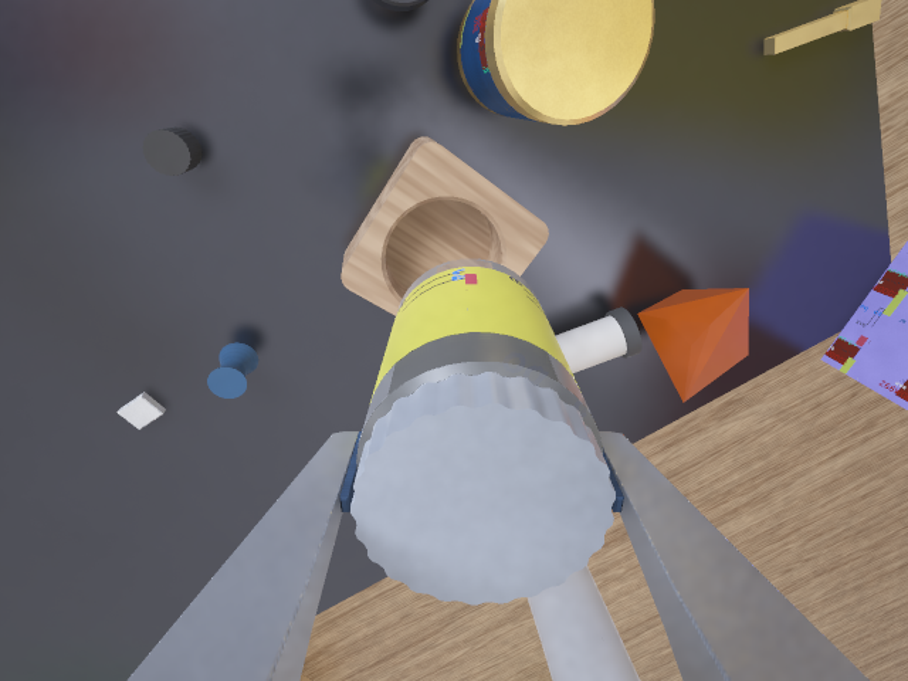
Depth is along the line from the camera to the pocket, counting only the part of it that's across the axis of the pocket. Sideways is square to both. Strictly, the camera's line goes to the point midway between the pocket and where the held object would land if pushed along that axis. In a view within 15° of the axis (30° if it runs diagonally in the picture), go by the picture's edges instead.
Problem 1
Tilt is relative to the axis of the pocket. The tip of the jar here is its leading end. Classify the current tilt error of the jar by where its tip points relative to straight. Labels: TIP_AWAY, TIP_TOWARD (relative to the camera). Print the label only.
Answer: TIP_AWAY
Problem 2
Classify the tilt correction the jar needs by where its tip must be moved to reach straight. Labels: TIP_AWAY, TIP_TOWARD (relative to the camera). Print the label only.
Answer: TIP_TOWARD
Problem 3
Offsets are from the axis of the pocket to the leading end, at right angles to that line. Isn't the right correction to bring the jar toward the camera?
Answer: Yes
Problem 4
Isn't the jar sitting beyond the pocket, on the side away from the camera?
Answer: Yes
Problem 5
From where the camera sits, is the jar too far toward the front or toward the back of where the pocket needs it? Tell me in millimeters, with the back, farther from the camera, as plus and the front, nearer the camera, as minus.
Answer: +5.5 mm
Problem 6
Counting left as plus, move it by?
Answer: -2.6 mm
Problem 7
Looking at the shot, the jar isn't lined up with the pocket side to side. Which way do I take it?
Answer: Right
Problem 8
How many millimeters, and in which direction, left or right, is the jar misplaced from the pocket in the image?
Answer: 2.6 mm, left
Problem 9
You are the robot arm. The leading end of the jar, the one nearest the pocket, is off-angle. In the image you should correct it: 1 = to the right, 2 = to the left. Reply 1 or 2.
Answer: 2
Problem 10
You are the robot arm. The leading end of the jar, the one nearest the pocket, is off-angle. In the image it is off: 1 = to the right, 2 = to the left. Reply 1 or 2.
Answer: 1
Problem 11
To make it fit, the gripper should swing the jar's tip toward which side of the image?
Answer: Left
